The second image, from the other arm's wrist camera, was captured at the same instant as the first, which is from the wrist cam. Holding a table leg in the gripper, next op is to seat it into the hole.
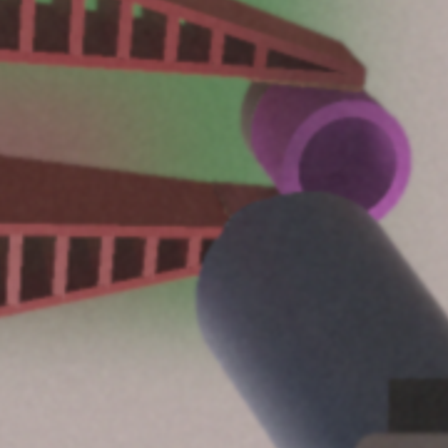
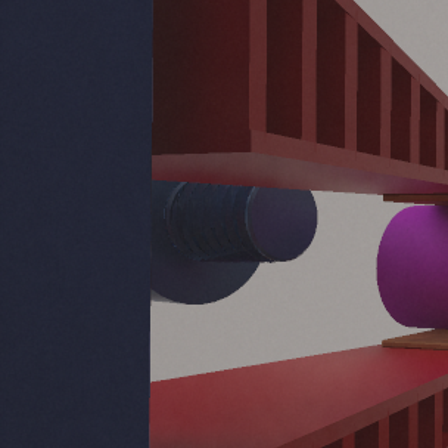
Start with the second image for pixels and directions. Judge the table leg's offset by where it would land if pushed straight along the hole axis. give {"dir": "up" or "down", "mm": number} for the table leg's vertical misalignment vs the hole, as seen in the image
{"dir": "up", "mm": 8.6}

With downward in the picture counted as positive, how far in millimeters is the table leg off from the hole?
-8.6 mm

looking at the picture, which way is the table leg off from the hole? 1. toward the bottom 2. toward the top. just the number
2

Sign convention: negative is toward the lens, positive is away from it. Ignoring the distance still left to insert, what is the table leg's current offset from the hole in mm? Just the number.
-16.9

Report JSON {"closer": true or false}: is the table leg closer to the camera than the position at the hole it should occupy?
{"closer": true}
